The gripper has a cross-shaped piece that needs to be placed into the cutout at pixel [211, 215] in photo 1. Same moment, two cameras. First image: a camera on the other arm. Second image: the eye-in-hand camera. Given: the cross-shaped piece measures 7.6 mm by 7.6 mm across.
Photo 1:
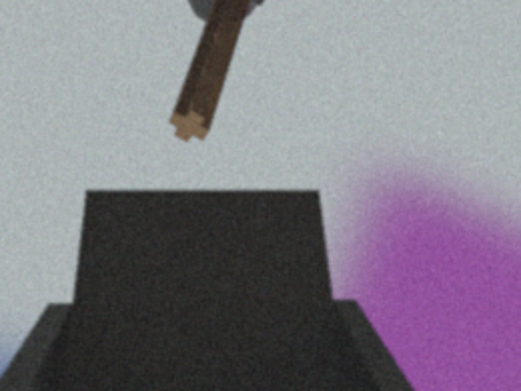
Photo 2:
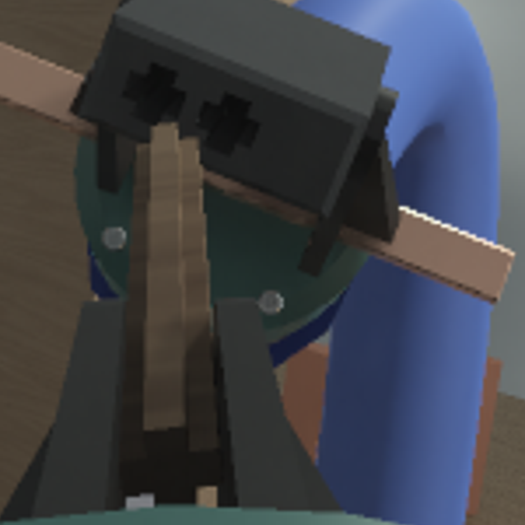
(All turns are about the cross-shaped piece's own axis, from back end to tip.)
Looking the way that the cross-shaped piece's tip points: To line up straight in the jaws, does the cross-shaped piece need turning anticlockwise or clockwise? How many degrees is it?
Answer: 7° clockwise
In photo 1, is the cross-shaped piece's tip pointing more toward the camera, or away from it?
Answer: toward
